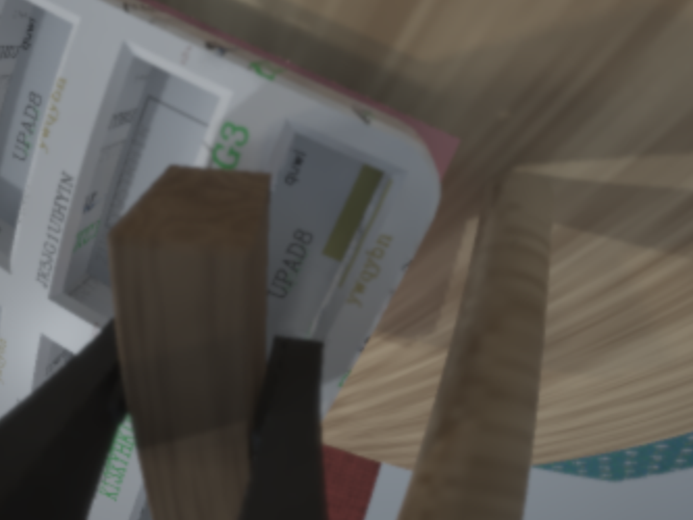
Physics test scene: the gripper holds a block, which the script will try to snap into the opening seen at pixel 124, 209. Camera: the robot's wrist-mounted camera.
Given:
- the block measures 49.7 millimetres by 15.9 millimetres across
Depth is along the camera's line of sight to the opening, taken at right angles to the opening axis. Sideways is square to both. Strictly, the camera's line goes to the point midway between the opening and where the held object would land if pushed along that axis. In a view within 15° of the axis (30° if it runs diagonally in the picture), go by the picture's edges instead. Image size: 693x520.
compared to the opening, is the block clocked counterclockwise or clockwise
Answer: counterclockwise
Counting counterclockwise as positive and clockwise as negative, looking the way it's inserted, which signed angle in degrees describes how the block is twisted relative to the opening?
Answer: 19.5°
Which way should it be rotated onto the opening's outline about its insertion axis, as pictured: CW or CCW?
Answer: CW
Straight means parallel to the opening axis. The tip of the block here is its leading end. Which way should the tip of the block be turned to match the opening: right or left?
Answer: Right
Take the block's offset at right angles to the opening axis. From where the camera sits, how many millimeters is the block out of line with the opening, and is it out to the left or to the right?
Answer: 23.3 mm, to the right
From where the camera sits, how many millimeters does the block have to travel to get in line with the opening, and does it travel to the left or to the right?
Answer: 23.3 mm, to the left
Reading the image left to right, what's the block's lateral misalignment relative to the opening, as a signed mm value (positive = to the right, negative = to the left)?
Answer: +23.3 mm
